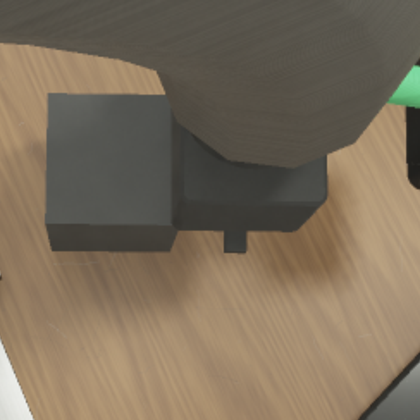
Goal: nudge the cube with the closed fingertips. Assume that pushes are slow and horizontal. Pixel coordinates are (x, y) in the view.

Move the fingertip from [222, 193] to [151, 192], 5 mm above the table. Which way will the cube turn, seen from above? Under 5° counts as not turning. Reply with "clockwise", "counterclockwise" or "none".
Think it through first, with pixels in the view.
In the view, it goes mostly left.
The center of mass is at [112, 177]. Projected to the push's height, it's at [111, 191].
The push's line passes through the center of mass.
Pushing left, through the center of mass, slides it with almost no turn.
Answer: none
